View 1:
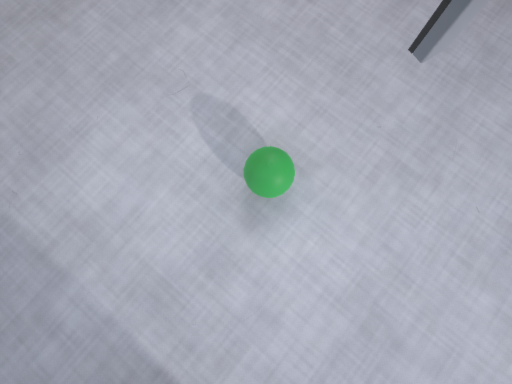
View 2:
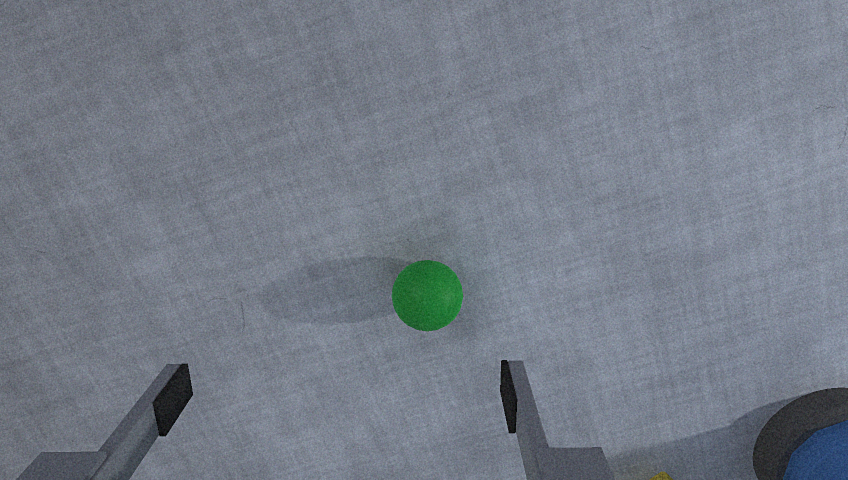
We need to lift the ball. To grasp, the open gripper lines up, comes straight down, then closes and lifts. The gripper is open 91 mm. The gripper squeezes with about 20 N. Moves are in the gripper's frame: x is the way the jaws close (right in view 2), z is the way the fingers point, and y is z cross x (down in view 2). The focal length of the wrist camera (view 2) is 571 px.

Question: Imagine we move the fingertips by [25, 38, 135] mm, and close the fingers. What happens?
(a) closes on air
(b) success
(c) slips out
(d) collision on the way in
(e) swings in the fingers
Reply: b

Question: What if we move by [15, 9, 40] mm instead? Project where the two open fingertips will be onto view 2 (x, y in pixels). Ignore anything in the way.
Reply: [278, 338] and [527, 335]

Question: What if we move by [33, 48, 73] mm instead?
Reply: [345, 379] and [551, 377]

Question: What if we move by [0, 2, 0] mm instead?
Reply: [192, 383] and [500, 380]
